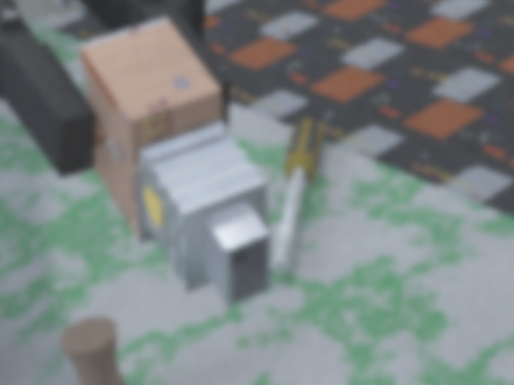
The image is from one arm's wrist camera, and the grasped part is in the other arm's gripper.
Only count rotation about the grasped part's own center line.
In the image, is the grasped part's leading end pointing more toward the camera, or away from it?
toward
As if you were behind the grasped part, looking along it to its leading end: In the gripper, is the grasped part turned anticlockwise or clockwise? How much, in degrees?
clockwise, 8°
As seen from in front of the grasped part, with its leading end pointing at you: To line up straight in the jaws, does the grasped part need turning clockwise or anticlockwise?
clockwise
